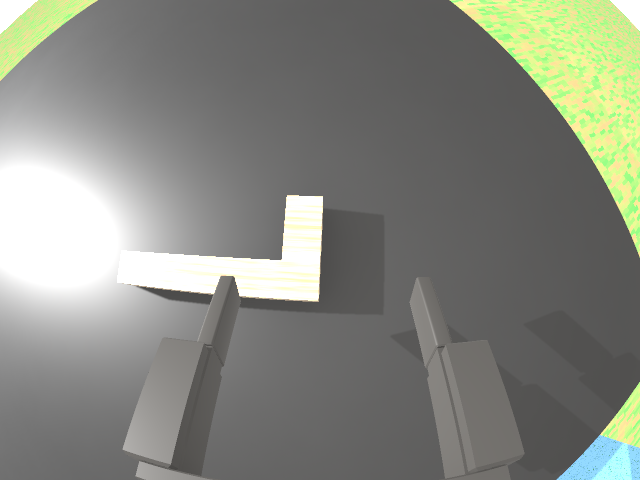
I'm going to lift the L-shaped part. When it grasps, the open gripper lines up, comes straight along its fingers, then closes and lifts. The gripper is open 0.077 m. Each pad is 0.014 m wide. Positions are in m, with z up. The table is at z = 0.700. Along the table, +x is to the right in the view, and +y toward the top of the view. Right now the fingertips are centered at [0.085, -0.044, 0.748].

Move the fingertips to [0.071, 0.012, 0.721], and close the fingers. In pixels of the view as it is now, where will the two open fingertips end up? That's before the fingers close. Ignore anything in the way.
[235, 193] and [369, 193]

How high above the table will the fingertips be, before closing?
0.021 m

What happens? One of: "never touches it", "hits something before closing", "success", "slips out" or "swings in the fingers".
success

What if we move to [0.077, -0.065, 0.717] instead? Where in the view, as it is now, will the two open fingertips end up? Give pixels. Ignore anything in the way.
[240, 330] and [383, 332]

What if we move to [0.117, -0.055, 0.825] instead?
[291, 320] and [608, 298]

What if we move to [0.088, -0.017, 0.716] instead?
[261, 245] and [398, 245]

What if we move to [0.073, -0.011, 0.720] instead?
[234, 233] and [373, 233]

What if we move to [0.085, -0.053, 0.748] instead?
[237, 307] and [413, 308]
